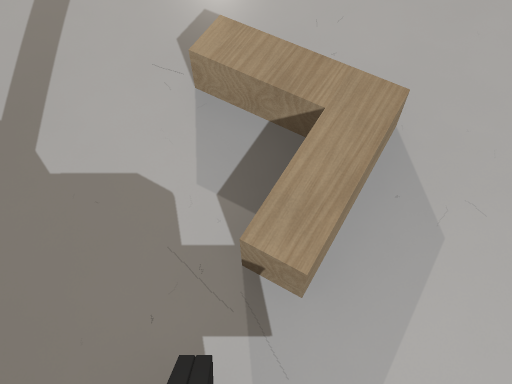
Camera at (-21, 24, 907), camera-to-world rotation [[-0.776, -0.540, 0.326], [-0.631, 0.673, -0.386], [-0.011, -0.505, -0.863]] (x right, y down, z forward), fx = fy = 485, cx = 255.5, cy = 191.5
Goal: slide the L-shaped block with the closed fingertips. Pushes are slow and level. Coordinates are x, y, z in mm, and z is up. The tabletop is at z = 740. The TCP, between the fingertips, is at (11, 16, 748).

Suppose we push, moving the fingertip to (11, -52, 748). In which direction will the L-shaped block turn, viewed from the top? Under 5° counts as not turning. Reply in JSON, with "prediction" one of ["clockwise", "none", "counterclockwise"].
{"prediction": "counterclockwise"}

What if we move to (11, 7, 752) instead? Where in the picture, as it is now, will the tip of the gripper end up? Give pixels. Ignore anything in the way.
(217, 349)

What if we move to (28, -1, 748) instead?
(196, 300)
